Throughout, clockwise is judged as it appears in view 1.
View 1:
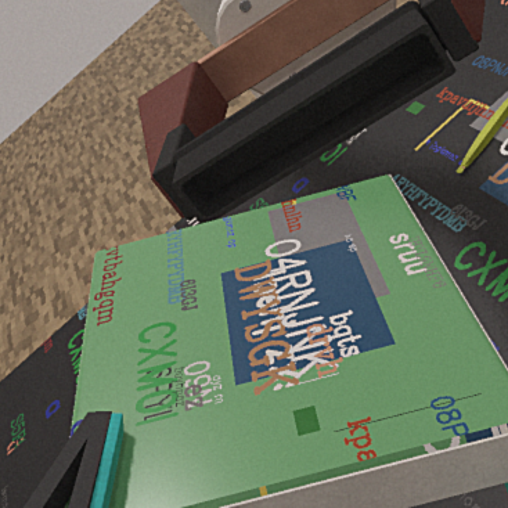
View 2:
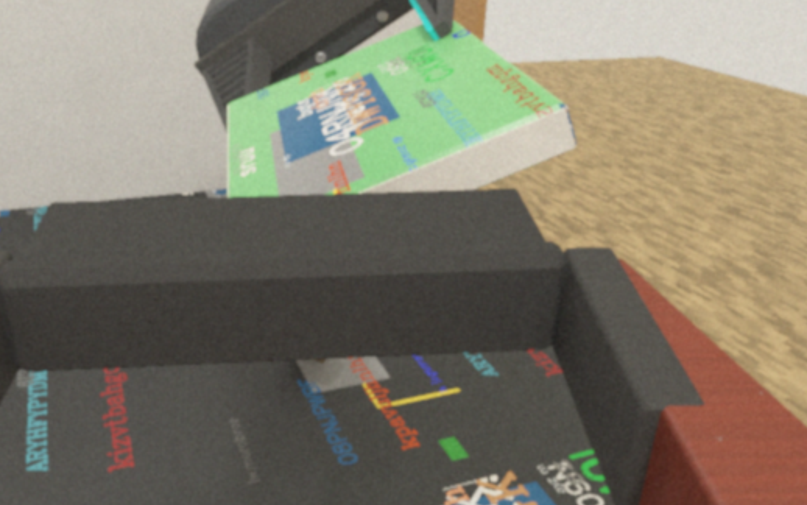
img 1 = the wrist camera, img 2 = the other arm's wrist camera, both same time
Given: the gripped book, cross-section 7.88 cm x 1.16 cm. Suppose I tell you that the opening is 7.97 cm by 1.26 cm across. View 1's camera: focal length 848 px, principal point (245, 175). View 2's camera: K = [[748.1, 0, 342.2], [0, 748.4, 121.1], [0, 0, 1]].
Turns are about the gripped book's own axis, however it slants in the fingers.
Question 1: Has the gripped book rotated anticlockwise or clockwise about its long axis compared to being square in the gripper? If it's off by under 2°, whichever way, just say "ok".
Anticlockwise
